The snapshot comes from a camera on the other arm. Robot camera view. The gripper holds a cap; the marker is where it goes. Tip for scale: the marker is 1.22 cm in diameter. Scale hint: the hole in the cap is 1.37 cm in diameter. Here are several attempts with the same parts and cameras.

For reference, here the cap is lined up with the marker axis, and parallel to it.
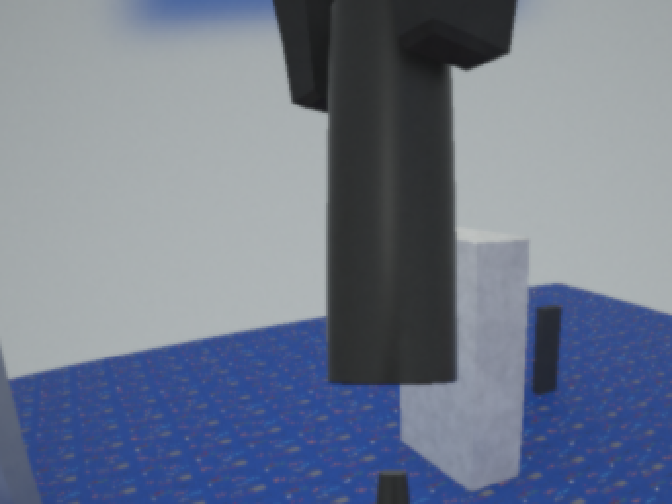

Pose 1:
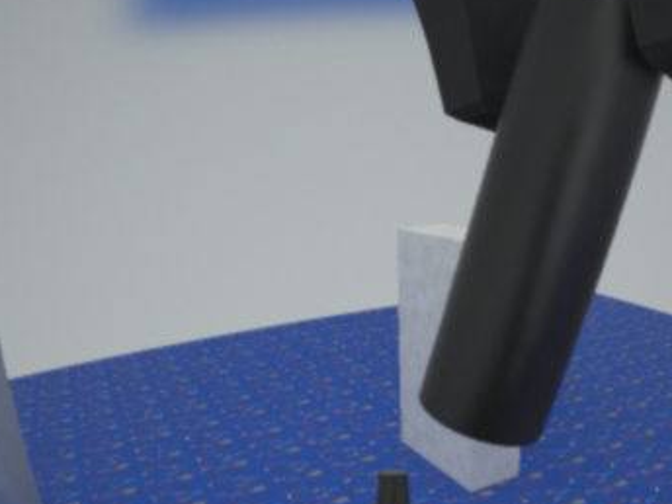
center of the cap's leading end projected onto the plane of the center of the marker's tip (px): (479, 472)

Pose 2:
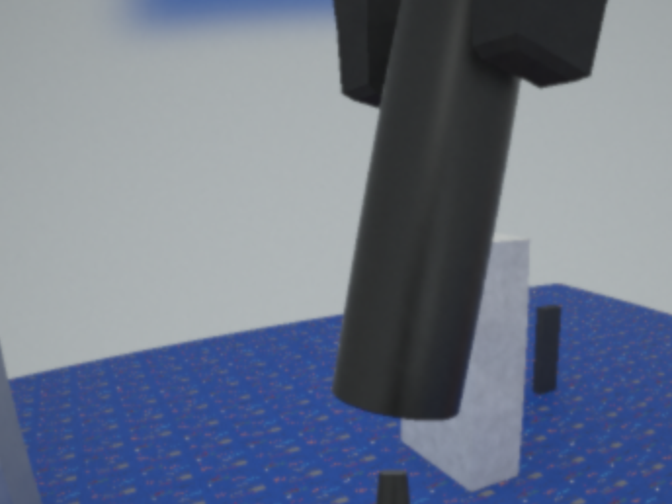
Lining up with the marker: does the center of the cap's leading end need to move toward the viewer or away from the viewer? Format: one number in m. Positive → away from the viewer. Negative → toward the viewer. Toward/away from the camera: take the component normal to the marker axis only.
0.0000
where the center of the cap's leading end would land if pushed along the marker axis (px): (395, 472)

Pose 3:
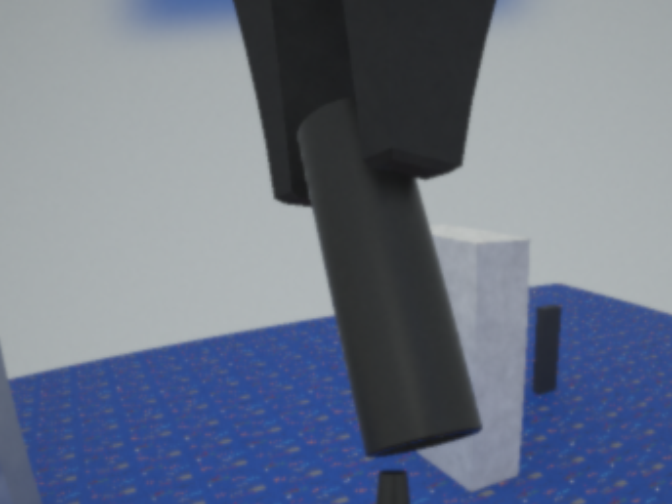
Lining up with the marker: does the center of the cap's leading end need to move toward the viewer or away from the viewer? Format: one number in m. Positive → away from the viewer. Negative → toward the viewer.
-0.0054
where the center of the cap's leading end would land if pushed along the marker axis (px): (424, 464)

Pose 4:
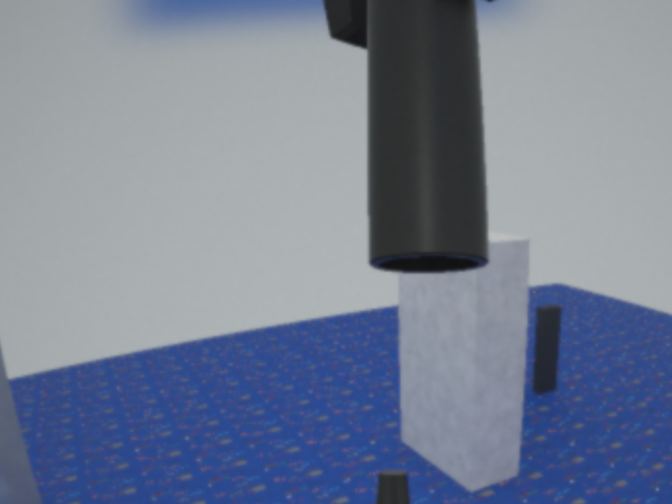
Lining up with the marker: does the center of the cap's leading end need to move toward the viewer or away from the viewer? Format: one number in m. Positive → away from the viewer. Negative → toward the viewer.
-0.0059
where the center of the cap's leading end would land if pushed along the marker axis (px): (429, 463)

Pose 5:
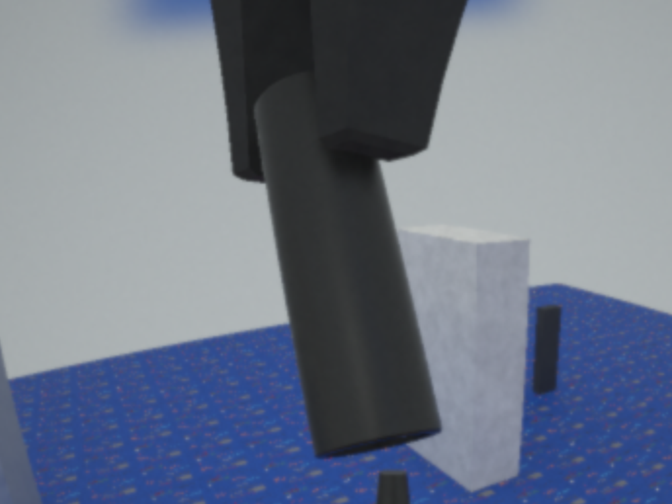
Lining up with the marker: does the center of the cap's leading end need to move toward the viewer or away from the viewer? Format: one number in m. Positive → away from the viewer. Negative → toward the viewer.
0.0013
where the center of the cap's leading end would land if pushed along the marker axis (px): (379, 474)
